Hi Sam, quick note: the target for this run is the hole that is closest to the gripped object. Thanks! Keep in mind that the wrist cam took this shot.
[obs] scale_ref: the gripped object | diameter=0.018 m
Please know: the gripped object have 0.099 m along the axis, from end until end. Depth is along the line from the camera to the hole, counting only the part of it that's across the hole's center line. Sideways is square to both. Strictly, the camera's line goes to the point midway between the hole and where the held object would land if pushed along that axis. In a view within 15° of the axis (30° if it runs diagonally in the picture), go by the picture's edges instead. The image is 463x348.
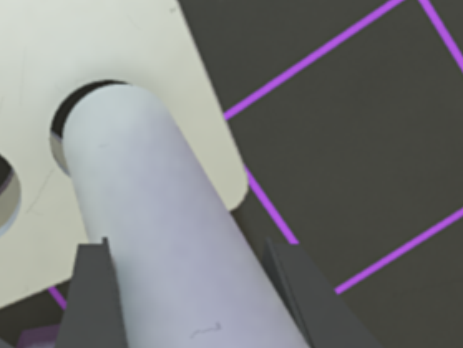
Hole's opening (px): (106, 135)
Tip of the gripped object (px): (119, 139)
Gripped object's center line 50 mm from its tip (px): (169, 258)
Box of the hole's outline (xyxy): [49, 79, 163, 188]
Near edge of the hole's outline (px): (85, 84)
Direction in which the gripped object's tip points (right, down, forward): [0.00, -0.36, 0.93]
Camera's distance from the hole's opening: 21.1 cm
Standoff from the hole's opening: 5 mm
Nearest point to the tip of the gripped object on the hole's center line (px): (109, 143)
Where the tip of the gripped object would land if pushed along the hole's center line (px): (115, 130)
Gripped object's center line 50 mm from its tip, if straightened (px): (169, 258)
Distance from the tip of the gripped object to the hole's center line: 2 mm
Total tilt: 0.0 degrees
